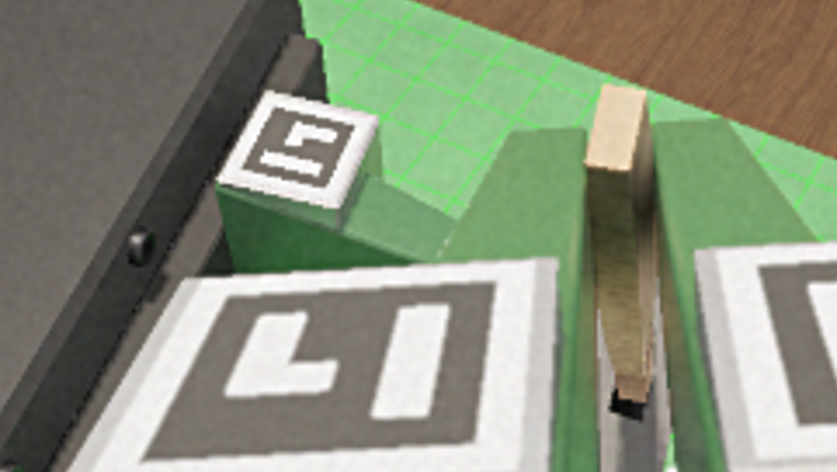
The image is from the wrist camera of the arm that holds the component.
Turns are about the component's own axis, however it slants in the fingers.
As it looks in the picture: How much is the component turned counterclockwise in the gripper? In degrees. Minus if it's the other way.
-14
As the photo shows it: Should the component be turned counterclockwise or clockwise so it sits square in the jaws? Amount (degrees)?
counterclockwise, 14 degrees
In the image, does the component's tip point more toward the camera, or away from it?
away
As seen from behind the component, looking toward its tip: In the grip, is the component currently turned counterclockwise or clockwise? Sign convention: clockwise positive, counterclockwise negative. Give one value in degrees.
14
